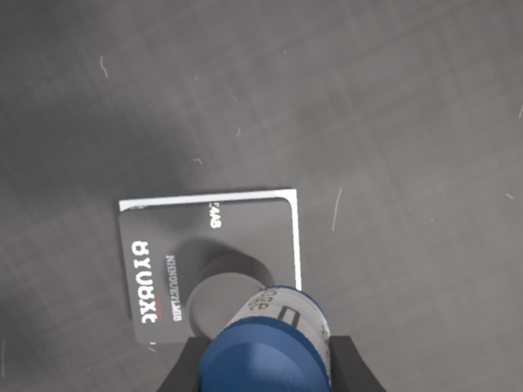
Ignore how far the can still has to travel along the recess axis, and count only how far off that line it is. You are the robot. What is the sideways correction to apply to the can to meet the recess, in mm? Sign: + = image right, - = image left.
-16.1 mm

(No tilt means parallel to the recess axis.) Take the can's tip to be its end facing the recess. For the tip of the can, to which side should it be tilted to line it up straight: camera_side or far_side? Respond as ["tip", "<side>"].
["tip", "camera_side"]

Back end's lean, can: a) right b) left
b

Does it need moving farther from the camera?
Yes.

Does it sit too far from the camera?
No.

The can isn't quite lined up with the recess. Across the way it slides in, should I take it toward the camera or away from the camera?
away
